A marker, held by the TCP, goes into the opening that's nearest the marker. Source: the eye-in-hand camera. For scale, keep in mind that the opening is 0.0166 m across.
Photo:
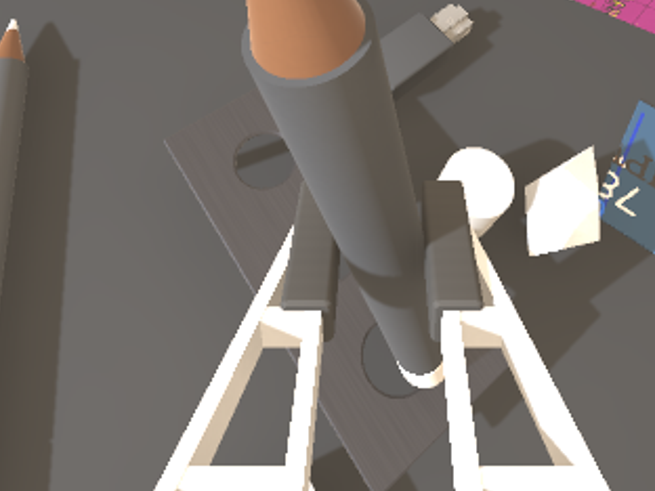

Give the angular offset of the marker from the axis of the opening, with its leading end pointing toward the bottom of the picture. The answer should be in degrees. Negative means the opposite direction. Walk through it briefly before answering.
Leading end at (425, 358)
50 mm back along its center line: (401, 291)
If it were straight, that would be at (477, 324)
The difference has a component of 33.3 px toward the top of the picture
At about 6.2 px/mm, that's 33.3 / 6.2 = 5.4 mm
Its rear end leans asin(5.4 / 50) = 6° that way, so its leading end points toward the bottom of the picture
So: 6
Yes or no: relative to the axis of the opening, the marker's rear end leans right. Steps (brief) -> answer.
Leading end at (425, 358)
50 mm back along its center line: (401, 291)
If it were straight, that would be at (477, 324)
The difference has a component of 72.8 px left
At about 5.52 px/mm, that's 72.8 / 5.52 = 13.2 mm
Its rear end leans asin(13.2 / 50) = 15° that way, so its leading end points right
So: no
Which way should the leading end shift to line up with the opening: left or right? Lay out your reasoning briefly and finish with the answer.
Leading end at (425, 358), opening at (397, 355)
Gap along the axis ≈ 1.6 mm
Pushed straight in, it lands at (423, 359)
Its miss has a component of 26.5 px right
Scale that way ≈ 4.04 px/mm
Offset = 26.5 / 4.04 = 6.6 mm
So: left
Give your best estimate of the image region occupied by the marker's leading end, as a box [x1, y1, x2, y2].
[403, 335, 446, 383]
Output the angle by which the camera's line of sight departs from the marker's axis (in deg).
13°
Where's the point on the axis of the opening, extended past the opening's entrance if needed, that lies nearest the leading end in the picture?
(398, 354)
